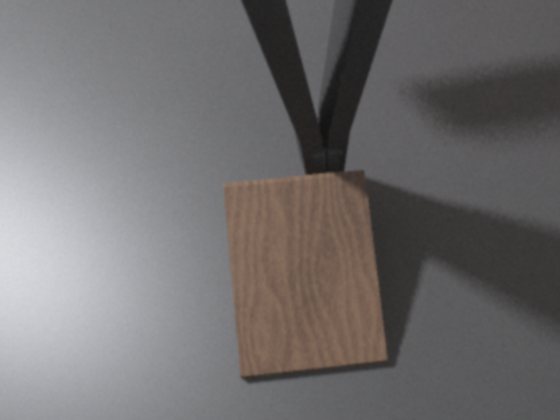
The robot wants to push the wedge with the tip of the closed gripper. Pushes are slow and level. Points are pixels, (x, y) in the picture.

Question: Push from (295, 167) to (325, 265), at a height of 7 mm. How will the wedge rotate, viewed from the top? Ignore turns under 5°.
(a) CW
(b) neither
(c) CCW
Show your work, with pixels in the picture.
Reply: In the picture, it goes mostly down.
The center of mass is at (302, 256). Projected to the push's height, it's at (303, 260).
The push's line passes right of the center of mass.
Pushing down, right of the center of mass, turns it clockwise.
Answer: a
